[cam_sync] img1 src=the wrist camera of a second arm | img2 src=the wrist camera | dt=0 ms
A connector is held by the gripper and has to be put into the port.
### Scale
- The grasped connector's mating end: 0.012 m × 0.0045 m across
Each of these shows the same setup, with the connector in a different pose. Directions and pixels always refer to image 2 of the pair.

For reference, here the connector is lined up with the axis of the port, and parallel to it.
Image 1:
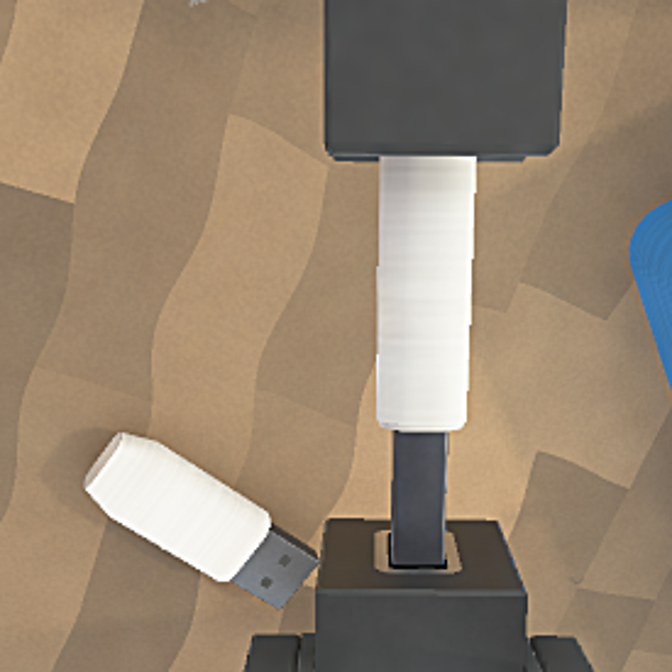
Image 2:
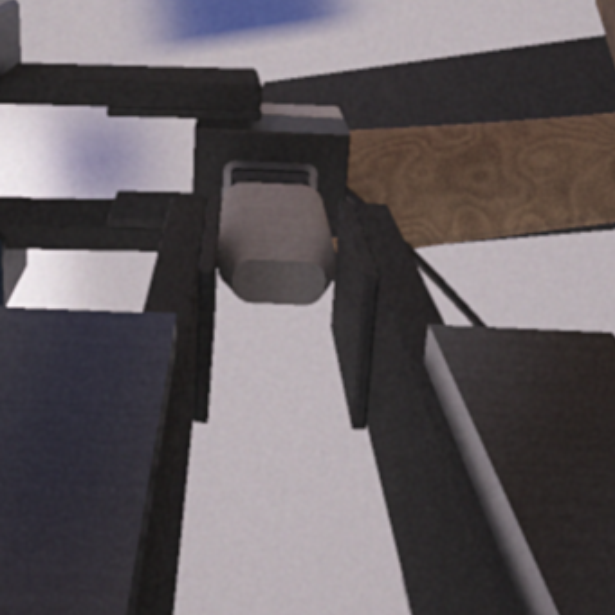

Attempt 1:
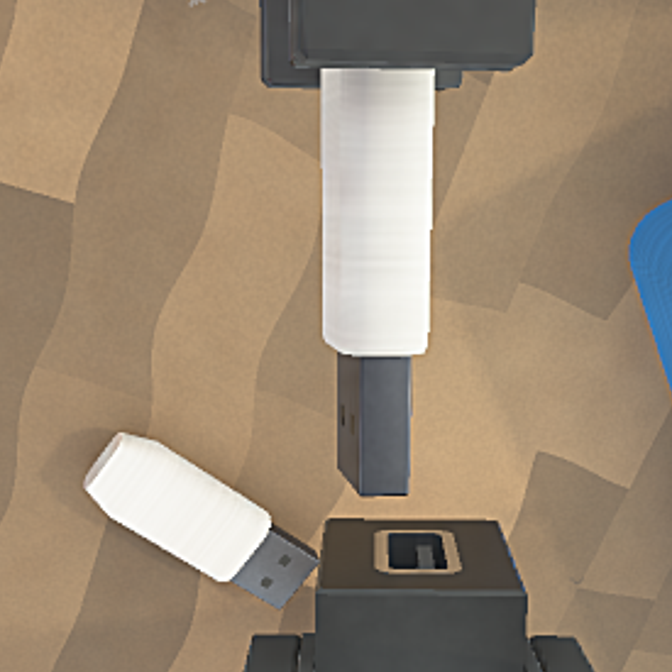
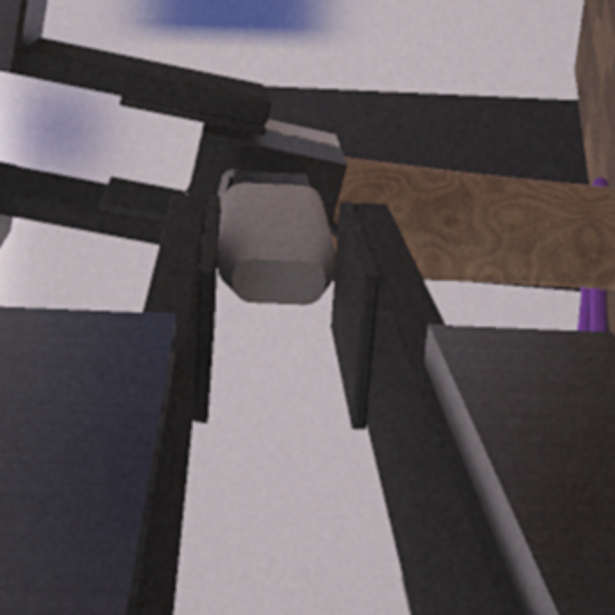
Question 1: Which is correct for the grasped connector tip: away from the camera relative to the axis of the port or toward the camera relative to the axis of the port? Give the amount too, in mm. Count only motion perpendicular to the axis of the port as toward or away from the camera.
3.9 mm toward
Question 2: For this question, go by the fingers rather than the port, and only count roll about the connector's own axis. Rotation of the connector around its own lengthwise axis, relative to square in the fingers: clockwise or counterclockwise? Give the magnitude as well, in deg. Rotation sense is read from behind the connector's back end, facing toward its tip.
0.0°
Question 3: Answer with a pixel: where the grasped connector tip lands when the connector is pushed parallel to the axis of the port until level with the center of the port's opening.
(268, 175)
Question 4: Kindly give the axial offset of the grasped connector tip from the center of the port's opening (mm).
6.3

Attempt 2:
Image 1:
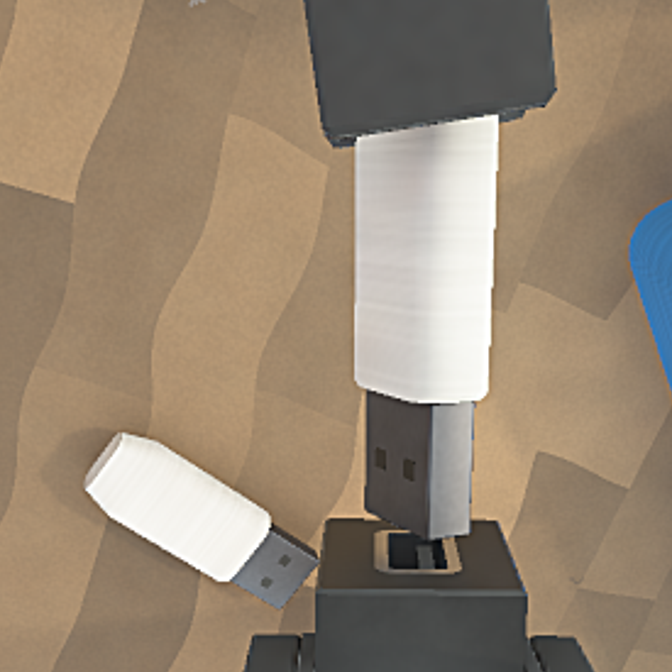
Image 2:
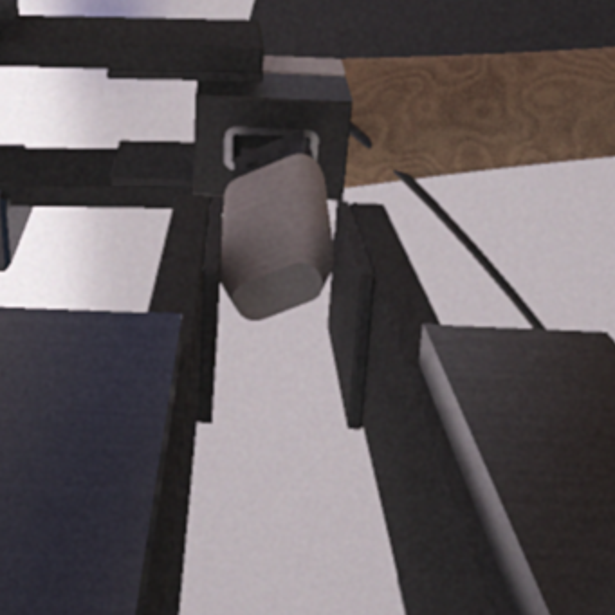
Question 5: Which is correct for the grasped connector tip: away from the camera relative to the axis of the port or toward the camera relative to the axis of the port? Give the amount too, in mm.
0.1 mm toward
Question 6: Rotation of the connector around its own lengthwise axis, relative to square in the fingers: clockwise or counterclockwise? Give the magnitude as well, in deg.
27.6° counterclockwise
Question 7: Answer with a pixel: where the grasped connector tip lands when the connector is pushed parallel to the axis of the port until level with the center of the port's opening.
(272, 149)
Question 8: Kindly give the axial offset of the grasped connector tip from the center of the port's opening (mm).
2.5
